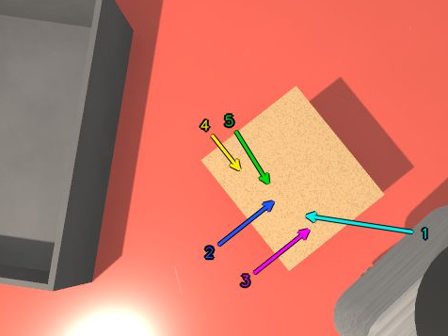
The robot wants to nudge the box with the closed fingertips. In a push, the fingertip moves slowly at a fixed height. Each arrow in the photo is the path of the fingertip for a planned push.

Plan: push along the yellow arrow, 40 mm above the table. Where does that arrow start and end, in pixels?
From [212, 136] to [238, 168]

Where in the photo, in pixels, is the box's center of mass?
[289, 185]

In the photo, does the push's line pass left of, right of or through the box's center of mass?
Left of it

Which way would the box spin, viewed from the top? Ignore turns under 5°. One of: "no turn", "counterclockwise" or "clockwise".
counterclockwise
